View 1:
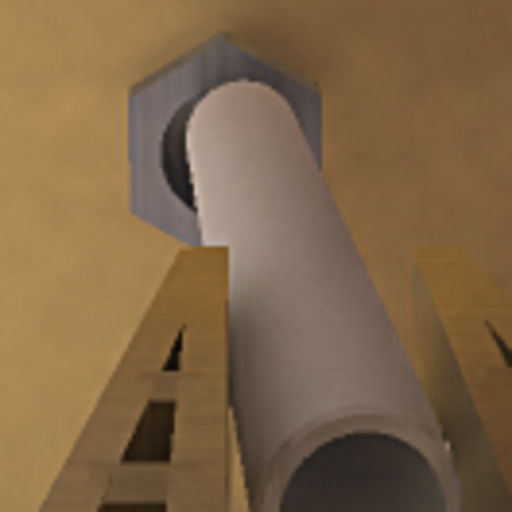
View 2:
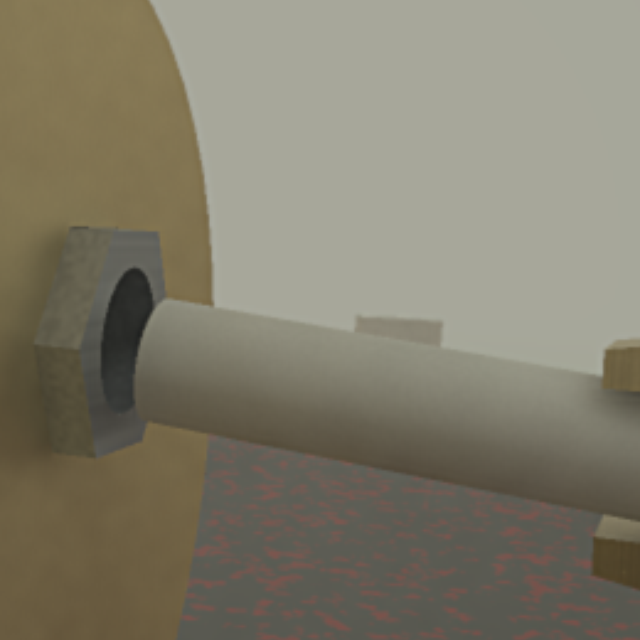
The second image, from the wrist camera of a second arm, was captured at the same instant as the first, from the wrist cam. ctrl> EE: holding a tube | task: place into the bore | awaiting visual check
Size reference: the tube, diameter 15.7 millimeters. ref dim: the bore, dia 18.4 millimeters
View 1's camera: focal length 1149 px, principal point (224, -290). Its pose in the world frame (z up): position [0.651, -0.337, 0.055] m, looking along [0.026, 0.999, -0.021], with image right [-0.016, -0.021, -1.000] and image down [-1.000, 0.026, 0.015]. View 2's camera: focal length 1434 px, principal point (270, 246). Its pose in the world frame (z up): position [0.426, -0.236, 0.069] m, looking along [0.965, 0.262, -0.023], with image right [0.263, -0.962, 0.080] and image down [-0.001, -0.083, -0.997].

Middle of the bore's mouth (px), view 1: (225, 153)
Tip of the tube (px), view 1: (242, 138)
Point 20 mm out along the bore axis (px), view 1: (229, 211)
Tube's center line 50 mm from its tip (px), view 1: (300, 320)
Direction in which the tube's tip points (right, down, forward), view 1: [-0.09, 0.02, 1.00]
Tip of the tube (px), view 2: (158, 359)
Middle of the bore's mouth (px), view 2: (128, 340)
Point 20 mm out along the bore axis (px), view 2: (283, 357)
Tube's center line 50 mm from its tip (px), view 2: (555, 435)
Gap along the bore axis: 3 mm
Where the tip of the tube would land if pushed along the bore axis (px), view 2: (136, 357)
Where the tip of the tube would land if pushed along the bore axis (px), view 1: (241, 130)
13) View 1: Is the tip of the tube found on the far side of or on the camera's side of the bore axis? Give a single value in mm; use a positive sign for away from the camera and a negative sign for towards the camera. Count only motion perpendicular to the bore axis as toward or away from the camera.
-3
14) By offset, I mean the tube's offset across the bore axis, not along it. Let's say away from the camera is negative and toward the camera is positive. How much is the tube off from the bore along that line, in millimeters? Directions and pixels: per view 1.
+3 mm
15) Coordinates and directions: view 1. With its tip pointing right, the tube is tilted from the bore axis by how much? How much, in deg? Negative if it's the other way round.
-4
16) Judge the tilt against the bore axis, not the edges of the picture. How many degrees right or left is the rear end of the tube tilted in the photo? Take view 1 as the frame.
4° right.
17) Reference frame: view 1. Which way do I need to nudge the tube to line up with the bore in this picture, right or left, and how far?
Left, 3 mm
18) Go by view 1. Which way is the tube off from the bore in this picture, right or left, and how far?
Right, 3 mm
